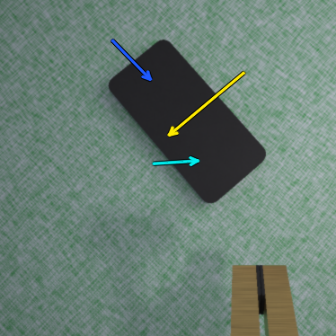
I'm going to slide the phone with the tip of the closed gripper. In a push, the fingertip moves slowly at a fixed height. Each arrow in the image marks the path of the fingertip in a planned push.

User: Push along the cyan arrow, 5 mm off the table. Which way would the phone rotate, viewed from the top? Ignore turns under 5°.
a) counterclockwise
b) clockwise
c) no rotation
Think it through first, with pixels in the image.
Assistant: The push goes from [153, 163] to [197, 160].
In the image, it goes mostly right.
The center of mass is at [187, 120].
The push's line passes below the center of mass.
Pushing right, below the center of mass, turns it counterclockwise.
Answer: a
